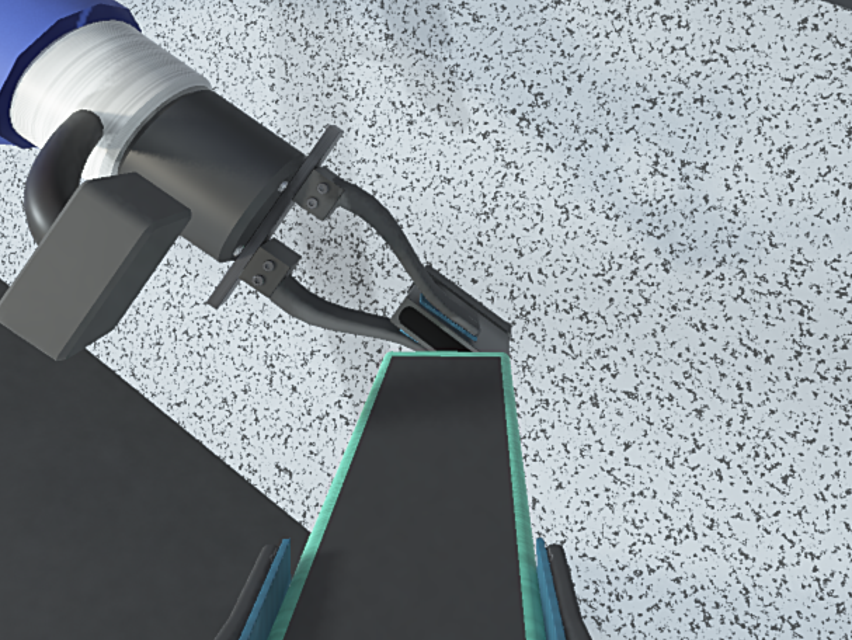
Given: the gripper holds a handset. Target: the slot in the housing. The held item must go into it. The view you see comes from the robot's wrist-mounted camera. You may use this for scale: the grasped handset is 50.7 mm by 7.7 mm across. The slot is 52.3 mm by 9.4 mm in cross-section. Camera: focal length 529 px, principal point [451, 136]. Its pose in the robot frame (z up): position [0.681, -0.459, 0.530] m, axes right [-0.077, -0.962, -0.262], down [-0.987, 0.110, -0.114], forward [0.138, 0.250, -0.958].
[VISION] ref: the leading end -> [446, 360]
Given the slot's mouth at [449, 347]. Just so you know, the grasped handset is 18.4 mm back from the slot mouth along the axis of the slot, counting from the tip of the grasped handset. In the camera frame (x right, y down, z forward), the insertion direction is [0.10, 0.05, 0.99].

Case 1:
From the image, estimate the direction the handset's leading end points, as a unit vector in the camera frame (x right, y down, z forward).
[0.05, -0.02, 1.00]
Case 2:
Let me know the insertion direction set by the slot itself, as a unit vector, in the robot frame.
[0.08, 0.16, -0.98]
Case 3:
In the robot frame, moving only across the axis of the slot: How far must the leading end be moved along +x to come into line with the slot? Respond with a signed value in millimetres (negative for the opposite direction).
-1.2
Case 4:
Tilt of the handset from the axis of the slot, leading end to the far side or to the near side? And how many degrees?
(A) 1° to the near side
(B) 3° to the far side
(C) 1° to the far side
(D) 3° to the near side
D
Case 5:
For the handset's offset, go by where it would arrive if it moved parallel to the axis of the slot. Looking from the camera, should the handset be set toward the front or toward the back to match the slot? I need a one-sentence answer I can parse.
It should be set toward the back.
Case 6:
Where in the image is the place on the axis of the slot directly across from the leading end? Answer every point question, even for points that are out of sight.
[444, 363]
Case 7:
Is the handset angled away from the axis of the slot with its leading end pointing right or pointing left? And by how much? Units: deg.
4° left
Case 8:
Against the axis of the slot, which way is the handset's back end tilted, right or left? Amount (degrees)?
4° right
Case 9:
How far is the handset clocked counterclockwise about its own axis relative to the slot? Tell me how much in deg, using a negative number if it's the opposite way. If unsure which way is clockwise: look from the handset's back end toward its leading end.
+36
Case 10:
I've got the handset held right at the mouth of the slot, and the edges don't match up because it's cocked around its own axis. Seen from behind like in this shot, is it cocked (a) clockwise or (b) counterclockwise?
b
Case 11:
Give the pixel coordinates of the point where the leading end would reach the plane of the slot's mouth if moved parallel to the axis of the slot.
[451, 344]
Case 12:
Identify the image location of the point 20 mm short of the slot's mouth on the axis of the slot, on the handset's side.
[443, 364]
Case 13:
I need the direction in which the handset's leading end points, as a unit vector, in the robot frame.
[0.15, 0.20, -0.97]
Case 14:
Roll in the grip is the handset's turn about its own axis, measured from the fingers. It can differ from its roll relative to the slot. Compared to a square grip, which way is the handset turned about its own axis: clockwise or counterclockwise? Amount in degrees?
0°
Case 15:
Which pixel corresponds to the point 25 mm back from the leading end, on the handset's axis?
[442, 391]
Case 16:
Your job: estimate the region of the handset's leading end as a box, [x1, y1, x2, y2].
[387, 352, 507, 368]
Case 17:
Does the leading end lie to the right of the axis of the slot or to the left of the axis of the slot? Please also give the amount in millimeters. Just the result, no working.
0.6 mm right
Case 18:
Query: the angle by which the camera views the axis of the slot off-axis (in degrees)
20
